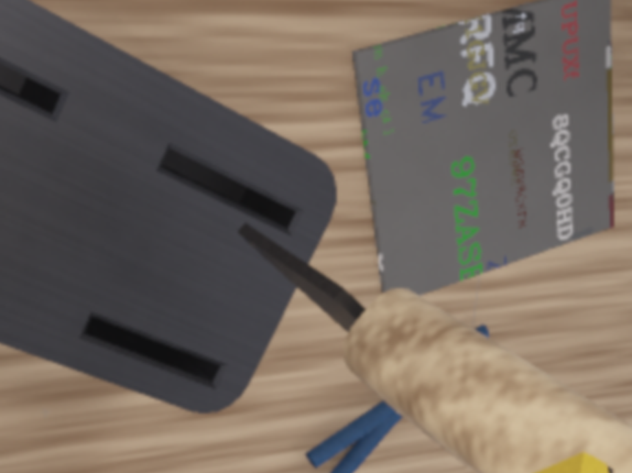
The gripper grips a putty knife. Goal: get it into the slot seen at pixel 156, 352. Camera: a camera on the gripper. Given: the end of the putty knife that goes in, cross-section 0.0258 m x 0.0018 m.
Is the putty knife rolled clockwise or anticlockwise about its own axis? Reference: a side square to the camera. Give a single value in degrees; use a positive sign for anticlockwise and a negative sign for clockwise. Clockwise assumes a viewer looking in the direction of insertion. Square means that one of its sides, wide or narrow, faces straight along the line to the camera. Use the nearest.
-6

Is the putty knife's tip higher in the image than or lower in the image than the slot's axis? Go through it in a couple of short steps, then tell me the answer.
Tip at [273, 262], slot at [156, 352]
Gap along the axis ≈ 26.7 mm
Pushed straight in, it lands at [208, 222]
Its miss has a component of 121.9 px toward the top of the picture
Scale that way ≈ 5.4 px/mm
Offset = 121.9 / 5.4 = 22.6 mm
Final answer: Higher

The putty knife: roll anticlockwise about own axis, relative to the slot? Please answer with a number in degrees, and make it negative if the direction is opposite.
-15

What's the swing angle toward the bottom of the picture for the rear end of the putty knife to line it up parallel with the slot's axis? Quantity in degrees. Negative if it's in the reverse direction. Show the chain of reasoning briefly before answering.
Tip at [273, 262]
50 mm back along its center line: [450, 385]
If it were straight, that would be at [449, 371]
The difference has a component of 14.8 px toward the bottom of the picture
At about 7.62 px/mm, that's 14.8 / 7.62 = 1.9 mm
Its rear end leans asin(1.9 / 50) = 2° that way, so its tip points toward the top of the picture
Final answer: -2
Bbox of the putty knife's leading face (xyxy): [251, 241, 295, 283]
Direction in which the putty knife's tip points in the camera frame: [-0.43, -0.42, 0.80]
